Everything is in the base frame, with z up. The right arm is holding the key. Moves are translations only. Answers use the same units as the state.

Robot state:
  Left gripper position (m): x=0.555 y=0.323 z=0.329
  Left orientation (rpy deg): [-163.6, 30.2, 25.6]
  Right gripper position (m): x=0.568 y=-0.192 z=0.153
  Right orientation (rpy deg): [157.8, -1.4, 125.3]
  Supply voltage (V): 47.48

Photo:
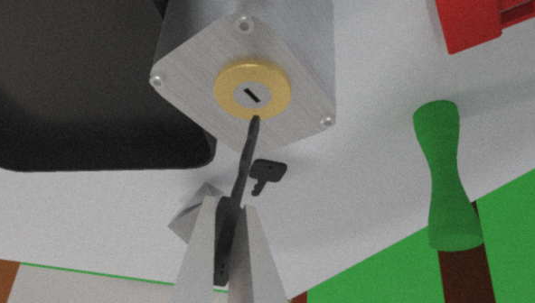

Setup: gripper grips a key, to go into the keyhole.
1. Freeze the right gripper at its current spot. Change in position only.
x=0.000 y=0.000 z=0.000
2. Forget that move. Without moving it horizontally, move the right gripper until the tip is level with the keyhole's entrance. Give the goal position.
x=0.568 y=-0.192 z=0.141
